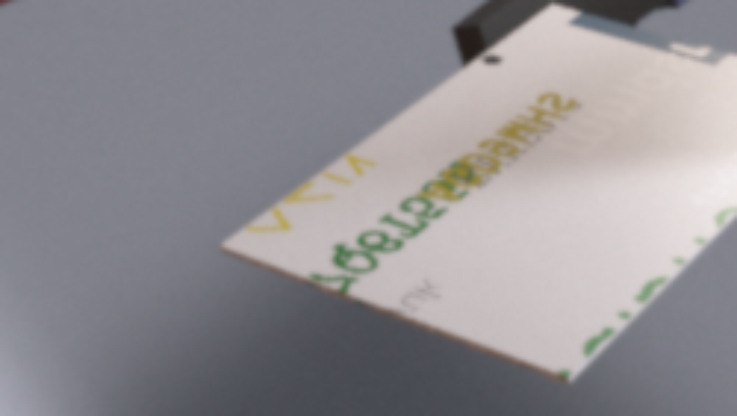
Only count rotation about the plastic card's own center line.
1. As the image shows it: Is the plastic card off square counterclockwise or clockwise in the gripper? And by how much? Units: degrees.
clockwise, 19°
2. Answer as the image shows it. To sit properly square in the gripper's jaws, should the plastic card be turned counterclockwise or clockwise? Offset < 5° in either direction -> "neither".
counterclockwise
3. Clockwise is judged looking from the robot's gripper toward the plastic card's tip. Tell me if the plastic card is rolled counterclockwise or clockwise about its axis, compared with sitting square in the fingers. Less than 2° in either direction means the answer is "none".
counterclockwise
